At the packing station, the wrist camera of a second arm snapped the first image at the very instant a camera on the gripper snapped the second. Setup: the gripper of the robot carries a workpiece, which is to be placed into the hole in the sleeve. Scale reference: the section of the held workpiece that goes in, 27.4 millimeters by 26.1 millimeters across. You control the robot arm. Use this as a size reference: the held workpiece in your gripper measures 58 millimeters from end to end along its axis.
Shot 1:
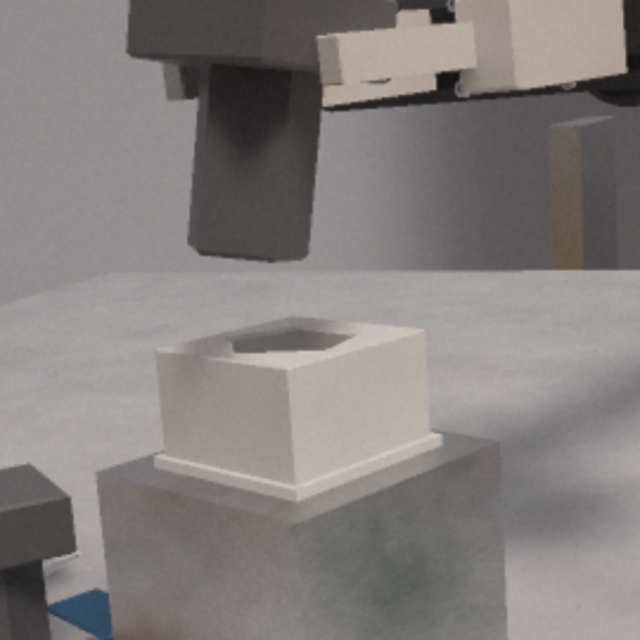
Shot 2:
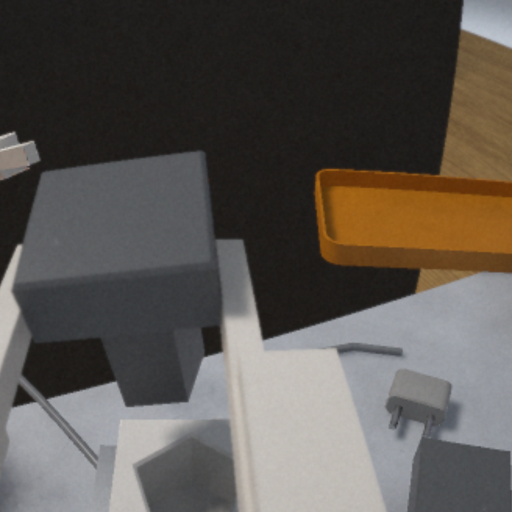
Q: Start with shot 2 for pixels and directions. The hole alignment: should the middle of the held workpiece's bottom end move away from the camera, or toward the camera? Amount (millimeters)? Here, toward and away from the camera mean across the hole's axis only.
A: toward, 21.5 mm
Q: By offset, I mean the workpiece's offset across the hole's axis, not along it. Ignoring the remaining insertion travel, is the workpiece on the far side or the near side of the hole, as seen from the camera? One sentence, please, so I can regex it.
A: It is on the far side.
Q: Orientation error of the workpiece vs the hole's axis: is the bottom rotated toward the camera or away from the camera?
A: away
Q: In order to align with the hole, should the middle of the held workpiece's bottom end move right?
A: yes
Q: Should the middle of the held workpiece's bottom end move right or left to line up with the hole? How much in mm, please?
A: right, 6.7 mm
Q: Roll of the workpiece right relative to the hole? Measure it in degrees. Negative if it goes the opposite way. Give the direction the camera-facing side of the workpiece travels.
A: 2
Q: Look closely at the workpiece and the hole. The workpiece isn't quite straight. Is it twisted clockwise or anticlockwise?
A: anticlockwise
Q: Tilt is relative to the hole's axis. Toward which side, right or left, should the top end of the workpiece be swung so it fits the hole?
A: right
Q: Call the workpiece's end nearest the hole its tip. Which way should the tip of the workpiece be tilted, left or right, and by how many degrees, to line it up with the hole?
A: Left, 5 degrees
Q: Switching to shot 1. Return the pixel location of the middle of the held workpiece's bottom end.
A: [244, 255]
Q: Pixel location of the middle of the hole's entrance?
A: [290, 339]
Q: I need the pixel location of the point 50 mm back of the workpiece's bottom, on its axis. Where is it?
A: [263, 23]
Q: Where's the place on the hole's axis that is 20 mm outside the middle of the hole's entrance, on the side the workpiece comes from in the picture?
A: [284, 256]
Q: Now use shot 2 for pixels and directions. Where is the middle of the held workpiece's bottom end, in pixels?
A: [157, 372]
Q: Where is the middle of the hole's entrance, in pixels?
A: [190, 480]
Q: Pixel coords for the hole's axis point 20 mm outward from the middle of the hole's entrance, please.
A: [187, 437]
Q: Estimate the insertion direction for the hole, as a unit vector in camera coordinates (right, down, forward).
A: [0.04, 0.81, 0.58]
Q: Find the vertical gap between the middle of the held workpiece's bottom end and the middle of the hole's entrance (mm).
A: 23.4 mm
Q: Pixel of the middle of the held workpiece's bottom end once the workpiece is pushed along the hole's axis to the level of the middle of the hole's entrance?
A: [163, 425]
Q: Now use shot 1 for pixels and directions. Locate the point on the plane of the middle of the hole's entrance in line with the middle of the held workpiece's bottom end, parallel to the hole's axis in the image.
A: [252, 359]
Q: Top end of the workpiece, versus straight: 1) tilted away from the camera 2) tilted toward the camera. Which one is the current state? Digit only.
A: 1
